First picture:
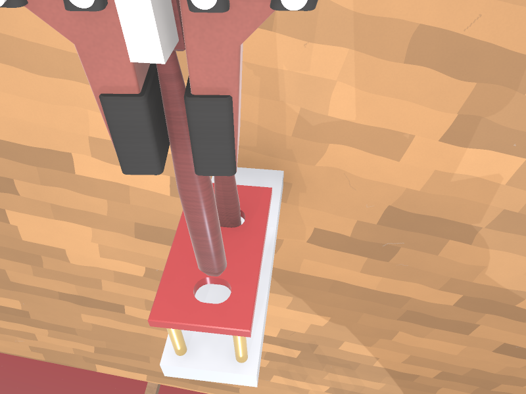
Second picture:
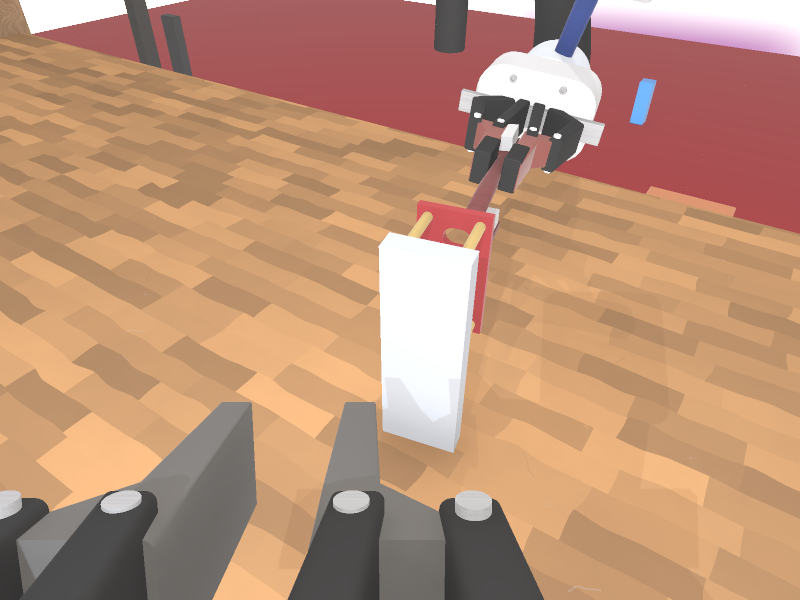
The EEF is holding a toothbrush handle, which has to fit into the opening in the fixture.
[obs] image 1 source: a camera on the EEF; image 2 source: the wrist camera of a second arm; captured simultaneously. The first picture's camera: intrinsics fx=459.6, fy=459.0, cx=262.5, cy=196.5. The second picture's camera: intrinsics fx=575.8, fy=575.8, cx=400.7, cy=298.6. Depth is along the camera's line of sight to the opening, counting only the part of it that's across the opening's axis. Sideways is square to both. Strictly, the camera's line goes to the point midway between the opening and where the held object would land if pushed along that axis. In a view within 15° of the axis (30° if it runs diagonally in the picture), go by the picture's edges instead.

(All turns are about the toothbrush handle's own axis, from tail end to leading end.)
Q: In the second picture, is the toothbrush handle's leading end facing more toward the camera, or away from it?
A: Toward

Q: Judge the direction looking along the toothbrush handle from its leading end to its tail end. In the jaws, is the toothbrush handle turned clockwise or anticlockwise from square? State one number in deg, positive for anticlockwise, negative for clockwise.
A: +9
